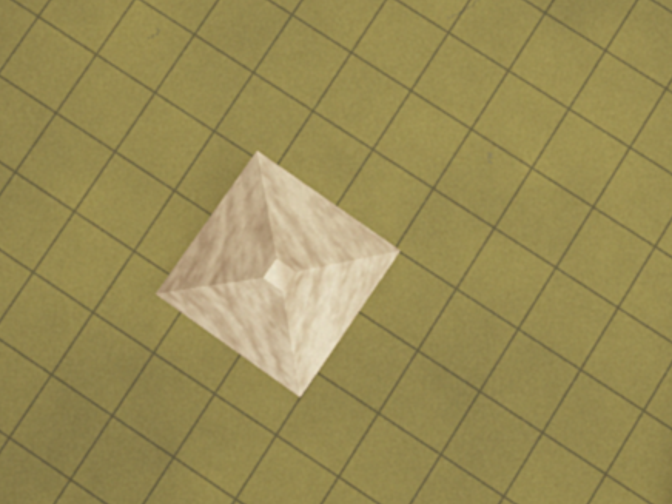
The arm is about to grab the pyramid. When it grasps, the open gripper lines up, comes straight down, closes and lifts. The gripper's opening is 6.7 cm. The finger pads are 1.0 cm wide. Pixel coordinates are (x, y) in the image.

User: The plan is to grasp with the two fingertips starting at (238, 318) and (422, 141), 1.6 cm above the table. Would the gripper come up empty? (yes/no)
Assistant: yes
